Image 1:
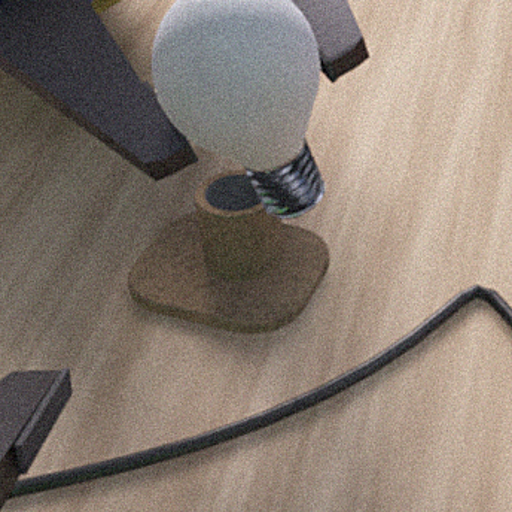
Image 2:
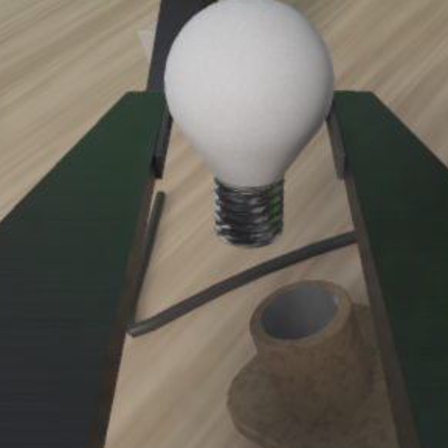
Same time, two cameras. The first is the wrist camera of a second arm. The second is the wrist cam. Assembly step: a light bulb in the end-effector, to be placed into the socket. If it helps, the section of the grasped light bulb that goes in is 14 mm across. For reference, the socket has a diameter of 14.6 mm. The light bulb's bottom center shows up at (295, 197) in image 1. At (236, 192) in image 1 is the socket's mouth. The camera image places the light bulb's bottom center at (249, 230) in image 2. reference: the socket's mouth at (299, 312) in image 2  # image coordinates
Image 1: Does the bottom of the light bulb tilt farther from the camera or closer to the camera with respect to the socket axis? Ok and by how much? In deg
farther, 5 degrees

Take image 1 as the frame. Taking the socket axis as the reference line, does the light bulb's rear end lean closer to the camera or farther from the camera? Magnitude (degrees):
closer, 5 degrees

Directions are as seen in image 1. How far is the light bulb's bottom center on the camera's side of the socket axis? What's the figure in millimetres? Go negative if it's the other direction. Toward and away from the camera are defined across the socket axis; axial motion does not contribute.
15.9

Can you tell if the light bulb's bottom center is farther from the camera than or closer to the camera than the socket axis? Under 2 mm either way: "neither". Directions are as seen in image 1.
closer

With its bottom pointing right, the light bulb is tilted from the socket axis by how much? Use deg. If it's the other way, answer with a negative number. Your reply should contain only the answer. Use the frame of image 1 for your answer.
16

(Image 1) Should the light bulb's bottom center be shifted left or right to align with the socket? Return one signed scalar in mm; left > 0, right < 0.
12.6

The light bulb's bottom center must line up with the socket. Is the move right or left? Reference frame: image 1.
left
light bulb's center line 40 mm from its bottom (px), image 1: (219, 31)
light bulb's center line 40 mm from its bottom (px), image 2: (249, 40)
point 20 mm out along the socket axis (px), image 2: (267, 220)
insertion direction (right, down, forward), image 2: [0.29, 0.87, 0.40]
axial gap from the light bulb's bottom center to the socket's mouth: 7.7 mm
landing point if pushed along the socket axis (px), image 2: (260, 261)
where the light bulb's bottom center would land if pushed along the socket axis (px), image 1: (297, 228)

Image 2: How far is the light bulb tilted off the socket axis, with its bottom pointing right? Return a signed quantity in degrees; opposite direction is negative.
-17

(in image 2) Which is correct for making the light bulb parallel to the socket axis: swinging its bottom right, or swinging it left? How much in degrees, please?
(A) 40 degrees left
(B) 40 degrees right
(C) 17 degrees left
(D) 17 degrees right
D

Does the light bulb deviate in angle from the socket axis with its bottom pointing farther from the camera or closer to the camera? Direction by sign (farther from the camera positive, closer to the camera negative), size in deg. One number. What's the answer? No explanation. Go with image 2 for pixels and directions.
4

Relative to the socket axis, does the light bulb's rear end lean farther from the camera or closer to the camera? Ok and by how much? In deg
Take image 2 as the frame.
closer, 4 degrees
